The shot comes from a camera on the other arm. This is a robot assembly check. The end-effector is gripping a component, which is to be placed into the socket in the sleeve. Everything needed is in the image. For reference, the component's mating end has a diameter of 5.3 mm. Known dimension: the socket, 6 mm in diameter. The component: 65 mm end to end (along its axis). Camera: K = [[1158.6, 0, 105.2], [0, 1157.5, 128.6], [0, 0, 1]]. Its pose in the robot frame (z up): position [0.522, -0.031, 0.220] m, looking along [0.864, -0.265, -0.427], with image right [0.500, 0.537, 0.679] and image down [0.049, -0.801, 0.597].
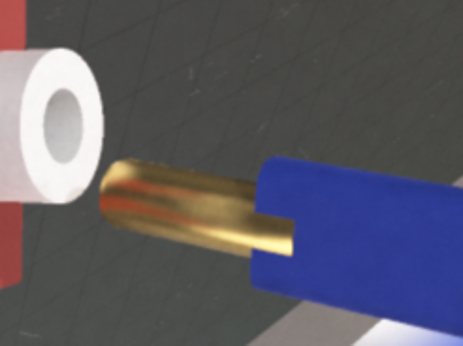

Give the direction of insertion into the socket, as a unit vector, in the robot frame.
[0.00, -0.60, -0.80]
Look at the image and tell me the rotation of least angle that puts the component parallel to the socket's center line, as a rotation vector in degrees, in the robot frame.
[-8, 1, -1]
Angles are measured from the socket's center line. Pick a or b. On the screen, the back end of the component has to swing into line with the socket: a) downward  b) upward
b
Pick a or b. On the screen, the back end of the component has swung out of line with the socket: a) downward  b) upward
a
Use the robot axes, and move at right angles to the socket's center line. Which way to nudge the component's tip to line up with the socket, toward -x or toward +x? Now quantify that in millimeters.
+x, 0.6 mm
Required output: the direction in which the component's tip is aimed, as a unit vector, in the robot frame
[0.02, -0.47, -0.88]
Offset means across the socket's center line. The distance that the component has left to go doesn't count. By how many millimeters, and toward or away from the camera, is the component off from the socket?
0.7 mm toward the camera.
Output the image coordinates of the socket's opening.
(63, 126)
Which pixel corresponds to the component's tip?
(115, 191)
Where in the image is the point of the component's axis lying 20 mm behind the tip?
(369, 243)
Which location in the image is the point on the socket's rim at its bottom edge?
(63, 164)
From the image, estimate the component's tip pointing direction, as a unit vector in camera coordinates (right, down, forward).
[-0.84, -0.14, 0.52]
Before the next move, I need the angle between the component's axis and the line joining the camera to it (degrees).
59.6°
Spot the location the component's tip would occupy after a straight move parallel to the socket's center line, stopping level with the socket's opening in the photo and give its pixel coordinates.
(57, 189)
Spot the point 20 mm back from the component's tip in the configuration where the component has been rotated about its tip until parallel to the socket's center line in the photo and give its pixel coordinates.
(375, 200)
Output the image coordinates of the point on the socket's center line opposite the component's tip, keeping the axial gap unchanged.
(121, 126)
